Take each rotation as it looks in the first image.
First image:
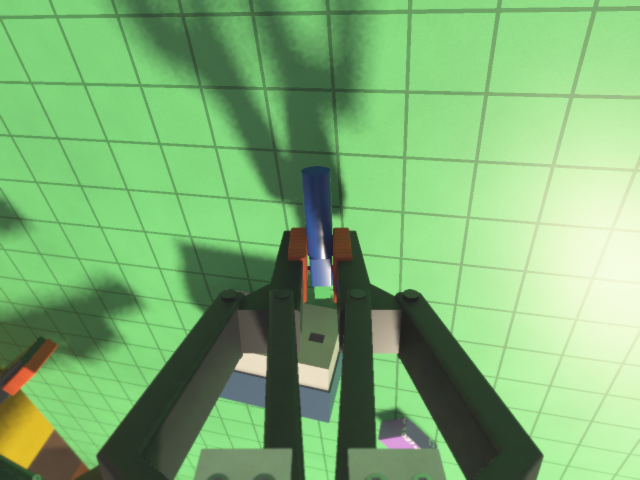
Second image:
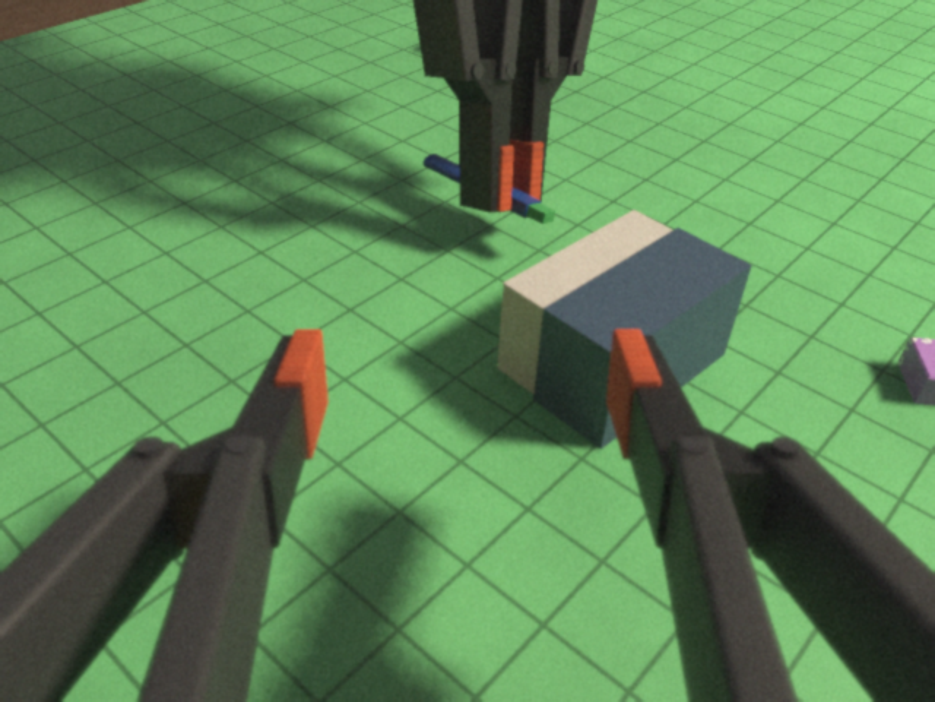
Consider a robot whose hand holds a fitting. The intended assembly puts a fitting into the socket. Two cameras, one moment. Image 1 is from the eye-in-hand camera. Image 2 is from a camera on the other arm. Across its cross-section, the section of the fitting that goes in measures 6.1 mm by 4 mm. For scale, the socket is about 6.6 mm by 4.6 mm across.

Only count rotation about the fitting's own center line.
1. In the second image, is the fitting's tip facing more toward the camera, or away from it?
Toward
